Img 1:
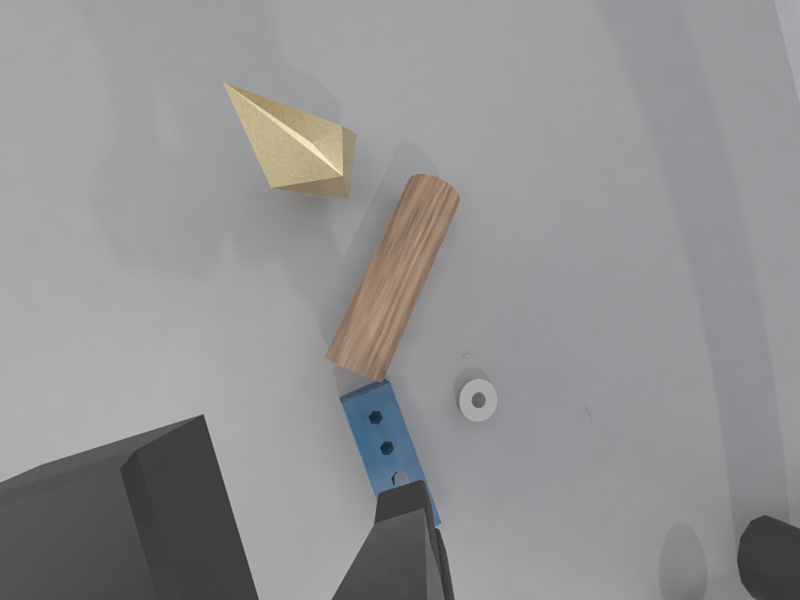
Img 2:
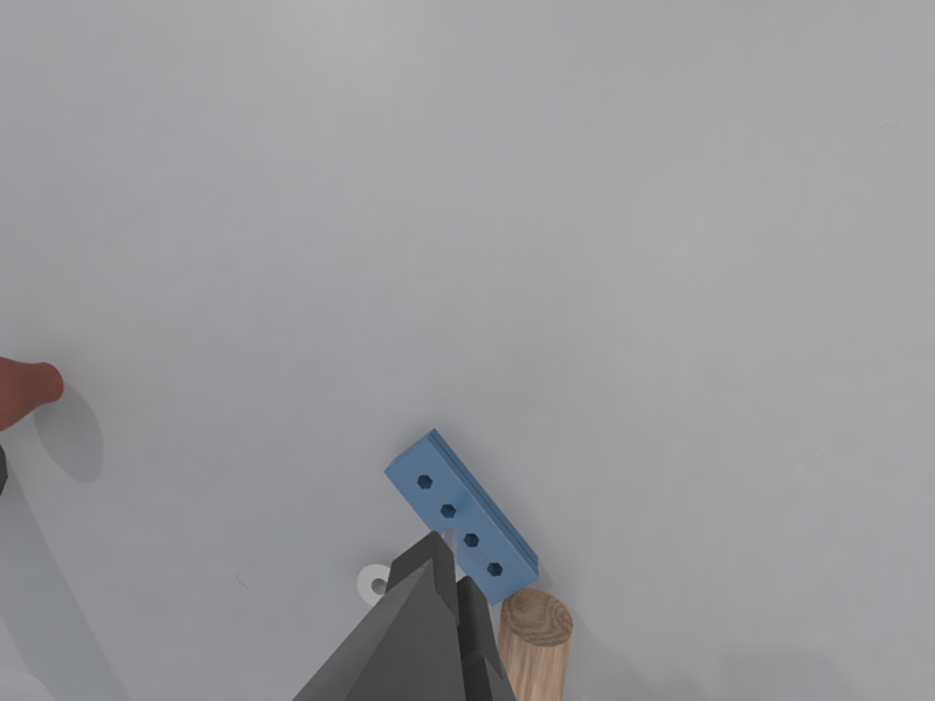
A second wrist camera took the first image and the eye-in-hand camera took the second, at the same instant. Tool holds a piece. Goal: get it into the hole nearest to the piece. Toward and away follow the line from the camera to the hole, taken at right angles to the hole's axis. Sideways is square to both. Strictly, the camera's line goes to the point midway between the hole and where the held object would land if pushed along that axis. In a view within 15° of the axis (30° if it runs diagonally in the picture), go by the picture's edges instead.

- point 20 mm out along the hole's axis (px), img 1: (411, 501)
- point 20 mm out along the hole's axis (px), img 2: (435, 543)
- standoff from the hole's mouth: 8 mm
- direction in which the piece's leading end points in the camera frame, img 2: [0.01, 0.02, 1.00]
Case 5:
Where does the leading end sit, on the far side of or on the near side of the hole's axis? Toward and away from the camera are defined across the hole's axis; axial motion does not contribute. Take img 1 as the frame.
near side
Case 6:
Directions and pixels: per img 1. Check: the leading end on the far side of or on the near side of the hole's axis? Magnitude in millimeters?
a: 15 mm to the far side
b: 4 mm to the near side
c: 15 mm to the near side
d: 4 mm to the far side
b
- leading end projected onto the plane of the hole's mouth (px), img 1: (396, 468)
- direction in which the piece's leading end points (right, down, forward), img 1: [-0.06, -0.01, 1.00]
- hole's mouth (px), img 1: (398, 478)
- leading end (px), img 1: (401, 476)
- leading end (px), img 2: (449, 534)
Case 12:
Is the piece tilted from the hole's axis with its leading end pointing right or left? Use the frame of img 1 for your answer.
right
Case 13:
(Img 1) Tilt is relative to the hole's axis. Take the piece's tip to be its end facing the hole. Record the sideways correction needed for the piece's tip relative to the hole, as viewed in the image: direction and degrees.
Left, 12.5°
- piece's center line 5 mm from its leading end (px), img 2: (449, 541)
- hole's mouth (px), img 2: (448, 511)
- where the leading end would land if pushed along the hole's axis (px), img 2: (454, 521)
